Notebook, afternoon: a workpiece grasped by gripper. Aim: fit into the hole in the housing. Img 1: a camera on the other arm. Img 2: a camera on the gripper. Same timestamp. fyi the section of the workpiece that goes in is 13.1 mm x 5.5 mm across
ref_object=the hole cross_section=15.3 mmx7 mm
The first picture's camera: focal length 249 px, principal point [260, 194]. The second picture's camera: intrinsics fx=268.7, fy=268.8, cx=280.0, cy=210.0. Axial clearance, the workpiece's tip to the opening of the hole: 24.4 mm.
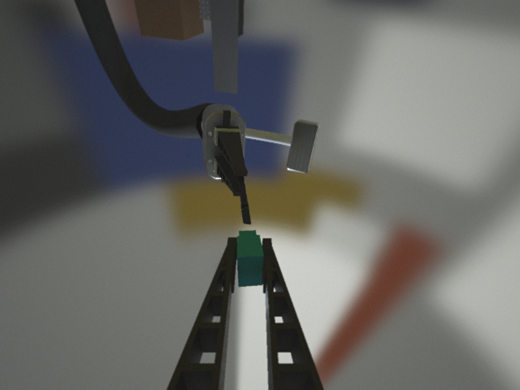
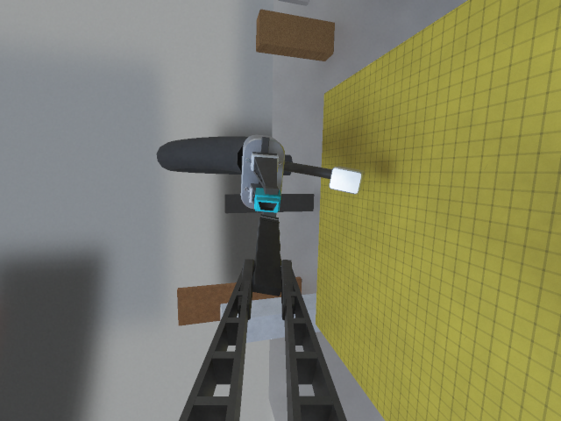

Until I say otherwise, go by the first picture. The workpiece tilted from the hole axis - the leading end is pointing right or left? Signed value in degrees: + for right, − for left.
0
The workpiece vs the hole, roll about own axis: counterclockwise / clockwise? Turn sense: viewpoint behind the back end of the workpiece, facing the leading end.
clockwise
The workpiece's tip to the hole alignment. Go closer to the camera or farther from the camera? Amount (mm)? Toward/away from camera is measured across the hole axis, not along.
farther, 1.3 mm
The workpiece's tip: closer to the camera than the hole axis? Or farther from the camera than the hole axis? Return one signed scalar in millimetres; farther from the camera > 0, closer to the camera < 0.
-1.3
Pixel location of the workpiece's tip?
[246, 217]
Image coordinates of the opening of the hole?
[247, 242]
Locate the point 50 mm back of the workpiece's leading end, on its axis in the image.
[242, 186]
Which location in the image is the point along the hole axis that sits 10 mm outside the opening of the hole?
[246, 232]
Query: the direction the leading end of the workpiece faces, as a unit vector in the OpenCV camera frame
[0.12, 0.47, -0.88]
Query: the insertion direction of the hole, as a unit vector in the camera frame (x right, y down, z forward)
[0.12, 0.47, -0.88]
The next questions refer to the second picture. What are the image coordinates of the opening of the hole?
[267, 206]
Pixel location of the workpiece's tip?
[268, 218]
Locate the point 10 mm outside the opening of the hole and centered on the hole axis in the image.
[267, 211]
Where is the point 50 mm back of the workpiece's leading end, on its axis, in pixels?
[267, 260]
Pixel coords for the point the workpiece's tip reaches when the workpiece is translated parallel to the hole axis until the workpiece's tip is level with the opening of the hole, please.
[269, 205]
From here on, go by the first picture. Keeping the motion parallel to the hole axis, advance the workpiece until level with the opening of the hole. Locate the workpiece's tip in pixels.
[249, 240]
